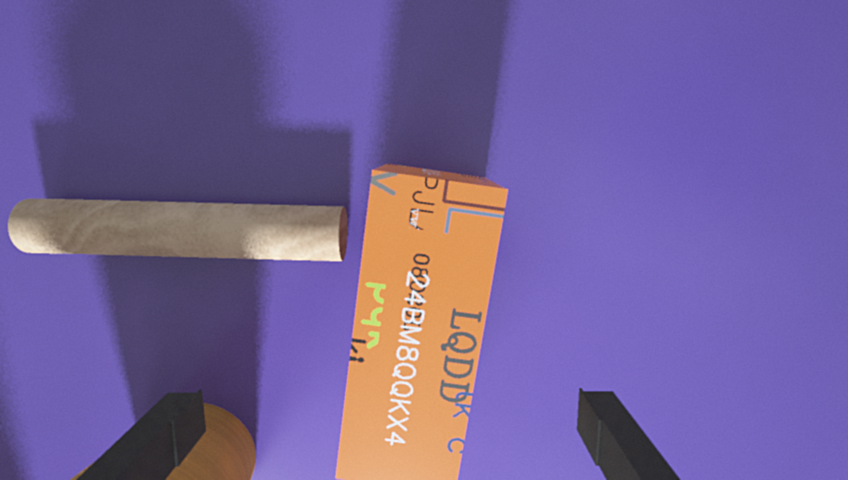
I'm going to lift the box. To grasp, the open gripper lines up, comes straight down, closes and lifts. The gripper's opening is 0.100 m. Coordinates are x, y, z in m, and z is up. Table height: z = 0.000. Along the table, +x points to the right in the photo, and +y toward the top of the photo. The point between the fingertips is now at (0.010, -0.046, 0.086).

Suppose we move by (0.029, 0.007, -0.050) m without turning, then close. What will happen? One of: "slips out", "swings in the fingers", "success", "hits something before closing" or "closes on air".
success
